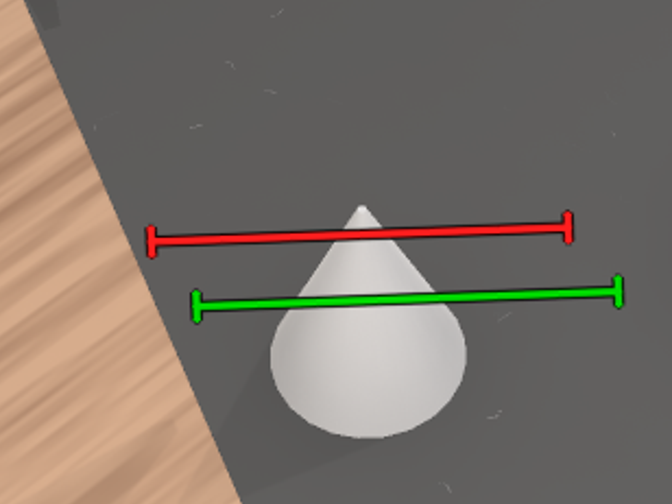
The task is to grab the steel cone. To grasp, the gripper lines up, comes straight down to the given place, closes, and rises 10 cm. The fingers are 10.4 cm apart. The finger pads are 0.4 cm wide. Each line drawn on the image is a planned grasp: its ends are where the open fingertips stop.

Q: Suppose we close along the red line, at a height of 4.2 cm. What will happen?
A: It slips out as the fingers close.
